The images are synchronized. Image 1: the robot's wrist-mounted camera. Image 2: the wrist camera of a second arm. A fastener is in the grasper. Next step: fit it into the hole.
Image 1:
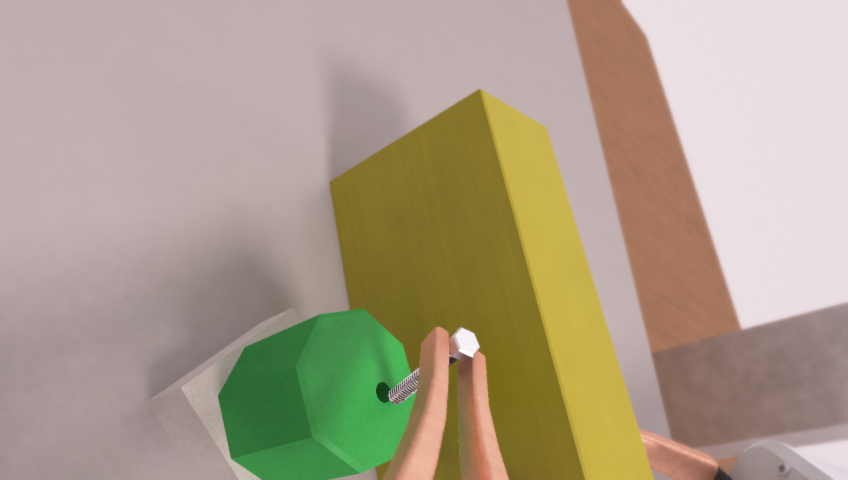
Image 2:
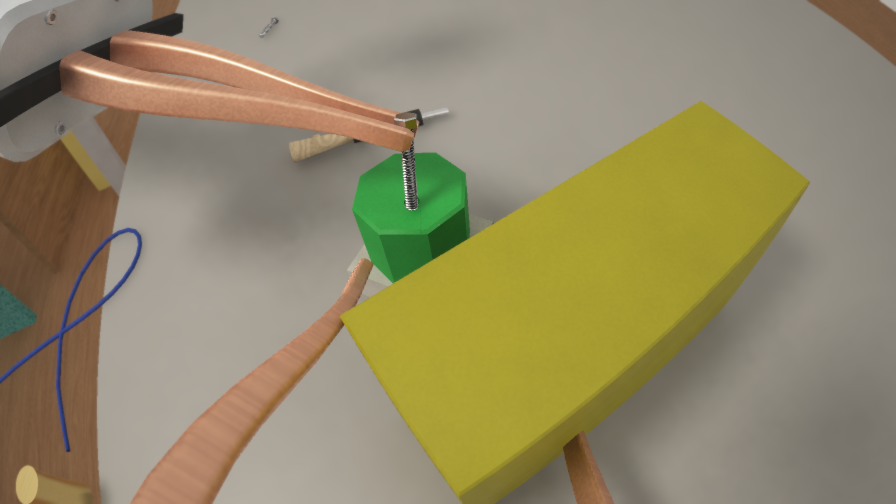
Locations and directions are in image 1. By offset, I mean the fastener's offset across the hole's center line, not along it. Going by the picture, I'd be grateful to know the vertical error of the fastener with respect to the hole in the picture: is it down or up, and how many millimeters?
Down, 1.9 mm
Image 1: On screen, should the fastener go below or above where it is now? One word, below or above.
above
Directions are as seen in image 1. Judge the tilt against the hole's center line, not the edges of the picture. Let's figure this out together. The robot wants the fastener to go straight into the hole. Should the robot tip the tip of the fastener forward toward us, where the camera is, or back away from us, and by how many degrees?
Forward toward us, 11 degrees.
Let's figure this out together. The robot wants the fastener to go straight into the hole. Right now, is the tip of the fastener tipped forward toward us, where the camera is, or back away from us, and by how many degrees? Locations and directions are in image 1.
Back away from us, 11 degrees.
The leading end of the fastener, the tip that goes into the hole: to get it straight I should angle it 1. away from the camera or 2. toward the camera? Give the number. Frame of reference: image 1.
2
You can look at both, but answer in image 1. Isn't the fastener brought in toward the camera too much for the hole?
No
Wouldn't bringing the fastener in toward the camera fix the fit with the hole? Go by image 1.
Yes
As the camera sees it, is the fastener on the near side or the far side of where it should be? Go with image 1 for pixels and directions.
the far side
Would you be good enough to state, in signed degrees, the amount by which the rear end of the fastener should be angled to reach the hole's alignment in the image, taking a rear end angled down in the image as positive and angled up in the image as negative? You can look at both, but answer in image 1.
+13°
